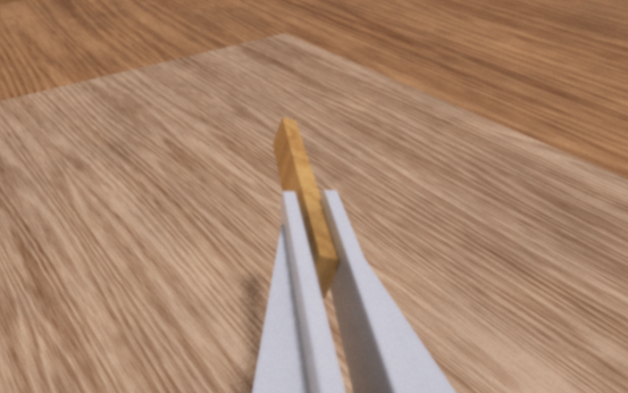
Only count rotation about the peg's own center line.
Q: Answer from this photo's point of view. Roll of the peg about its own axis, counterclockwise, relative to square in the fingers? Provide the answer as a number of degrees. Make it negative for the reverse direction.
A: -17.4
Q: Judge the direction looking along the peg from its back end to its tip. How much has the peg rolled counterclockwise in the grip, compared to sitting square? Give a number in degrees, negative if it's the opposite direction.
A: -17.4
